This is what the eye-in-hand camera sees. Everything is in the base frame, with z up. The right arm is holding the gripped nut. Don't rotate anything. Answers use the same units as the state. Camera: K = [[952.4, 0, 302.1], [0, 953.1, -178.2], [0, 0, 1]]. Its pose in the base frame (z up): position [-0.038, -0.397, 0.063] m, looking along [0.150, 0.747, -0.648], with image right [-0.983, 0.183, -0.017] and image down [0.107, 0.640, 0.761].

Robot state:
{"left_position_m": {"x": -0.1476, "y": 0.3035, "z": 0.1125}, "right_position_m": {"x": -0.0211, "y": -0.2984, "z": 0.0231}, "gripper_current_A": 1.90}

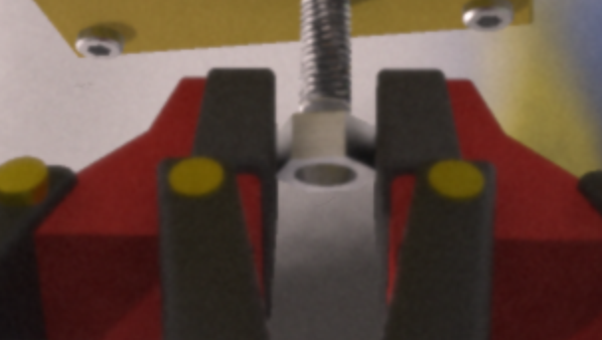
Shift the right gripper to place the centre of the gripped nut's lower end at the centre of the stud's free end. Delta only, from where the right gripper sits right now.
{"x": 0.0000, "y": 0.0000, "z": -0.0019}

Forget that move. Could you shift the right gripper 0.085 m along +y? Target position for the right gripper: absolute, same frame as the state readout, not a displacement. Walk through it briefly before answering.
Now at {"x": -0.0211, "y": -0.2984, "z": 0.0231}
Move by {"x": 0.0000, "y": 0.0850, "z": 0.0000}
x: -0.0211 + 0.0000 = -0.0211
y: -0.2984 + 0.0850 = -0.2134
z: 0.0231 + 0.0000 = 0.0231
Final answer: {"x": -0.0211, "y": -0.2134, "z": 0.0231}

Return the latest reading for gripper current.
1.90 A
